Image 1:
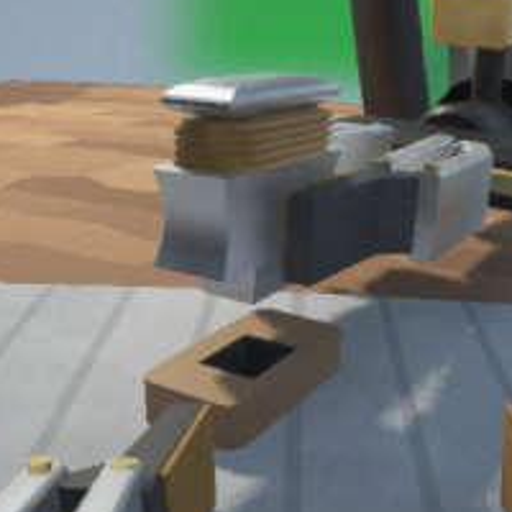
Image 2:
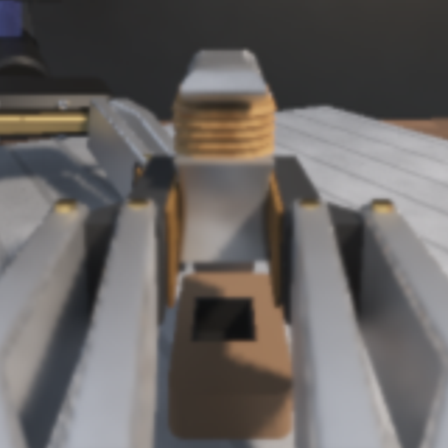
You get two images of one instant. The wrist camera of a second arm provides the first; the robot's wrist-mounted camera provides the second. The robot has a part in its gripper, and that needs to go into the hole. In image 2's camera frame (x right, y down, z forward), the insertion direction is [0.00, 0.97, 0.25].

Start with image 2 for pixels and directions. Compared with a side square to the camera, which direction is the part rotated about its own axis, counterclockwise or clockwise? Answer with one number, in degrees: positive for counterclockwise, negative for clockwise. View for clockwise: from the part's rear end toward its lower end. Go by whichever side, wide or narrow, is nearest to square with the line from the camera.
0
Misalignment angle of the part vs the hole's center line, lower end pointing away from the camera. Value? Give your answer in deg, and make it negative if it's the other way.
0
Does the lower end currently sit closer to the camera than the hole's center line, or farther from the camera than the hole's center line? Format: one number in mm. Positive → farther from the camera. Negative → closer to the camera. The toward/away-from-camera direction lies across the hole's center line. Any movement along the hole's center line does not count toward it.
0.0
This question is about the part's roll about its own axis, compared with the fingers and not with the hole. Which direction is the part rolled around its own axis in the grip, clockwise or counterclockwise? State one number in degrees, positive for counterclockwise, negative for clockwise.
0
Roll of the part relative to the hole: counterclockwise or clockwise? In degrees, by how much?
0°
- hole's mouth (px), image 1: (249,355)
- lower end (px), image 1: (250,287)
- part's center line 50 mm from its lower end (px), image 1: (257,102)
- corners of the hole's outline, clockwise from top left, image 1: (200,362), (246,334), (295,348), (252,377)
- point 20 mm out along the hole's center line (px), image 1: (250,288)
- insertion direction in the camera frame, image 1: [-0.07, 0.89, 0.44]
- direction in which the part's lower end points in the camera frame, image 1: [-0.07, 0.89, 0.44]
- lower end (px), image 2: (224,254)
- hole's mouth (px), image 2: (224,317)
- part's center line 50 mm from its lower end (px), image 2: (224,82)
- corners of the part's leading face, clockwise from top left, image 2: (198,239), (249,239), (252,272), (195,272)
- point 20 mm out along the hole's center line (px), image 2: (224,255)
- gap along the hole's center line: 20.3 mm
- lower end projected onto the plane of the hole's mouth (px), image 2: (224,317)
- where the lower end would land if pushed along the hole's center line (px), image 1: (249,355)
